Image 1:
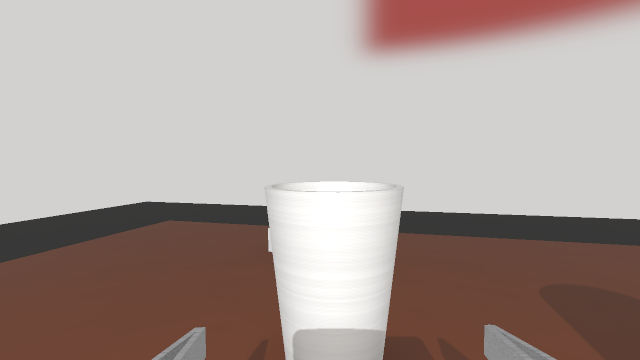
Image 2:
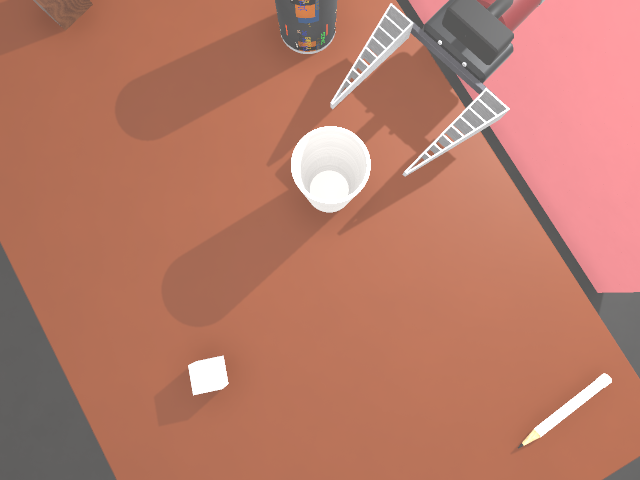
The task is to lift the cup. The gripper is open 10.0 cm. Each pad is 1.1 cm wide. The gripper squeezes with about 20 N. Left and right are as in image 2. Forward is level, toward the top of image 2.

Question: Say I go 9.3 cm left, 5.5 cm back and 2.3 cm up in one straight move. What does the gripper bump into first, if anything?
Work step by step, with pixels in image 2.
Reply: Path of the gripper's tip: (367, 139) to (274, 187)
Height above the table: 5.0 cm to 7.2 cm
After 6.6 cm, a finger hits the cup at (354, 196).
Answer: The cup
